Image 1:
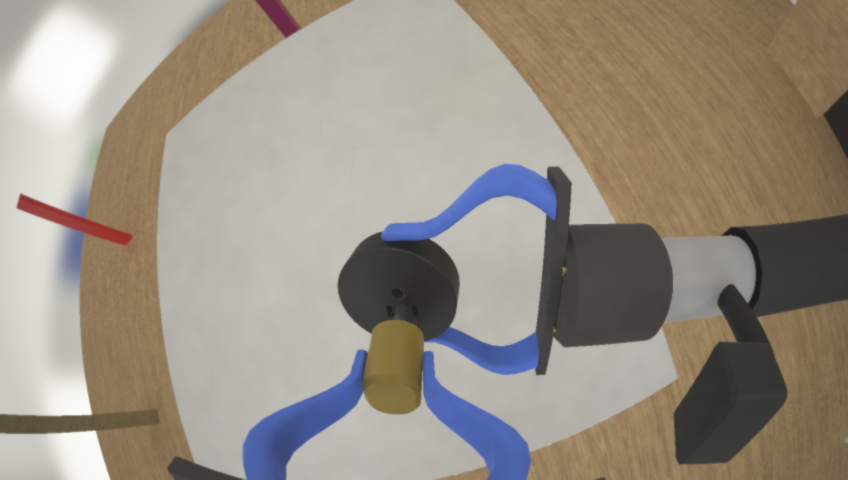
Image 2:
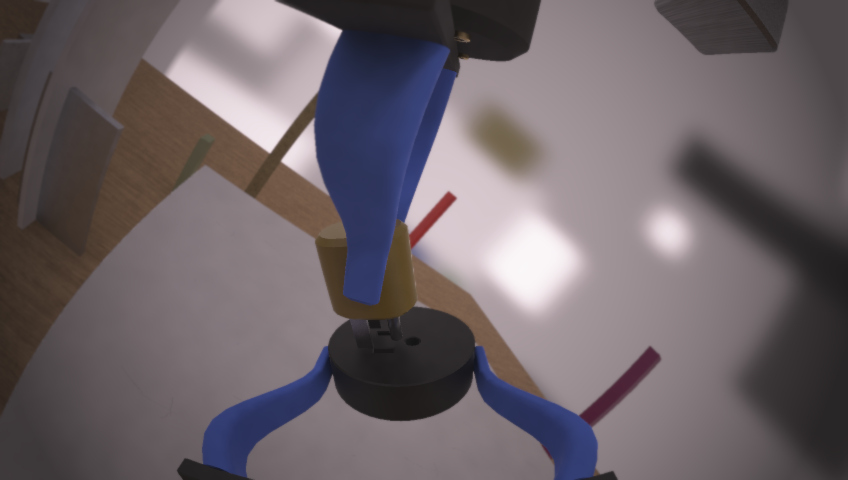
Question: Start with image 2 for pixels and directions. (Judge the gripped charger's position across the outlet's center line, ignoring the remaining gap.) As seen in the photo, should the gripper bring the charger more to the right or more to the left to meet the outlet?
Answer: It should bring it more to the right.
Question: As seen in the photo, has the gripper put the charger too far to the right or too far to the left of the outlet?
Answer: It has put it too far to the left.
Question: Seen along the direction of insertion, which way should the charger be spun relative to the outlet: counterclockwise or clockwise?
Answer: It should be spun counterclockwise.
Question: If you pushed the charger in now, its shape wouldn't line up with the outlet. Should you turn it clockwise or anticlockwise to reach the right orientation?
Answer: Turn it anticlockwise.
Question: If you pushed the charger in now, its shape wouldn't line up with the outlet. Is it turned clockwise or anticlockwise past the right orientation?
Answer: It's turned clockwise past it.
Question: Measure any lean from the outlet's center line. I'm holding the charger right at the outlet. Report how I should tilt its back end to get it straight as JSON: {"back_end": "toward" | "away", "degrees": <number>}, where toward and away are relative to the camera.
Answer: {"back_end": "away", "degrees": 6}
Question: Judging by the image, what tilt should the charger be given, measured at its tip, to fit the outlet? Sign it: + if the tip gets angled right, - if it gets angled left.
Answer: -6°
